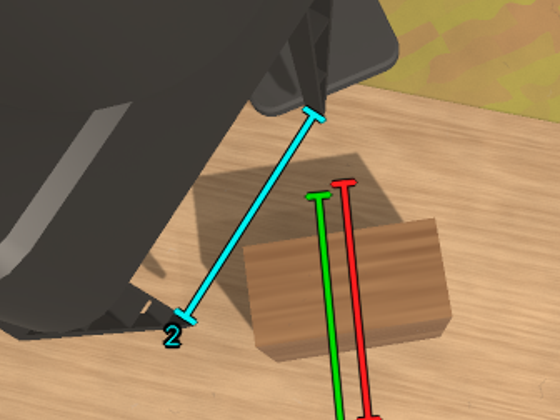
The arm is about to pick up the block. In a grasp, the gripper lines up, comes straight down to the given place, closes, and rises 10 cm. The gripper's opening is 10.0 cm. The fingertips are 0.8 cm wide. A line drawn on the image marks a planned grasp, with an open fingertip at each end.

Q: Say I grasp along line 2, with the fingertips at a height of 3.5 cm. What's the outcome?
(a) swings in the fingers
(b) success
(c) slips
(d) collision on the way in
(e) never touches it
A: e
